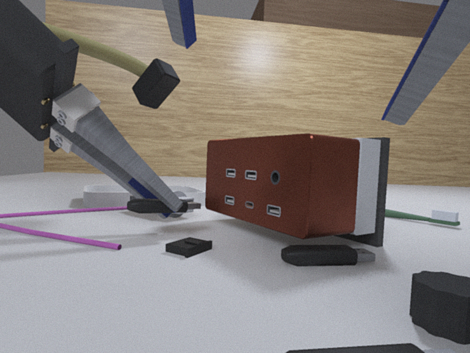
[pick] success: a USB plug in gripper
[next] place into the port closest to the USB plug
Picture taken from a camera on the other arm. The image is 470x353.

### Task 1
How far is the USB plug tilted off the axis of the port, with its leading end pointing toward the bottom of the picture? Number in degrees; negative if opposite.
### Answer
+2
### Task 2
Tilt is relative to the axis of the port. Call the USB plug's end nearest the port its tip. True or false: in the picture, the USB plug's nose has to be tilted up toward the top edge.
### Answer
True
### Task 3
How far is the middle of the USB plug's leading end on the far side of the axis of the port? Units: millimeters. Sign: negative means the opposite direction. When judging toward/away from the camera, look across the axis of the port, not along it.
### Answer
+1.2
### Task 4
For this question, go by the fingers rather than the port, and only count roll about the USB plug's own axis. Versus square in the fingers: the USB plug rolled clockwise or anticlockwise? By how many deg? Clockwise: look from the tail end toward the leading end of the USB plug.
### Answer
Hard to tell from this view: somewhere between 26° clockwise and 5° anticlockwise. A closer look or another angle would help.
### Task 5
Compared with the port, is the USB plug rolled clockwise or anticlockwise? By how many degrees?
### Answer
Hard to tell from this view: probably between 17° clockwise and 13° anticlockwise. A closer look or another angle would help.
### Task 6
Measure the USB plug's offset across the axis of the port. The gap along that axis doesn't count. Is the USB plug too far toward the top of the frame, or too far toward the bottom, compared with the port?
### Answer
Too far toward the bottom
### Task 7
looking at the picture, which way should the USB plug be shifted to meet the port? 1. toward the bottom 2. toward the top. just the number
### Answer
2
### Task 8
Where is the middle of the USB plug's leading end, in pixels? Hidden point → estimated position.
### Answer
(197, 205)
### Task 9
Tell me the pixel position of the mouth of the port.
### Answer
(229, 200)
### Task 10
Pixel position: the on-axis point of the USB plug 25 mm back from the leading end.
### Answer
(167, 205)
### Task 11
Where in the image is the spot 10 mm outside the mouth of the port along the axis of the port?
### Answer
(219, 200)
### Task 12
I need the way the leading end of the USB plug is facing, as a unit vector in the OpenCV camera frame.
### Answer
[0.81, 0.04, 0.58]
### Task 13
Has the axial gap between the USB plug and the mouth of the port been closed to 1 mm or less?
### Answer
No
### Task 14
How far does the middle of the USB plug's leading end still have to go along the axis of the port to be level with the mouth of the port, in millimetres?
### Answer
28.9 mm
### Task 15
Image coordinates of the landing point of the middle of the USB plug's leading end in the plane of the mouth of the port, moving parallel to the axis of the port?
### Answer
(228, 204)
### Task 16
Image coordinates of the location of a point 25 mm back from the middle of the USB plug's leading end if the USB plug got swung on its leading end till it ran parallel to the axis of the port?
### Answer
(166, 206)
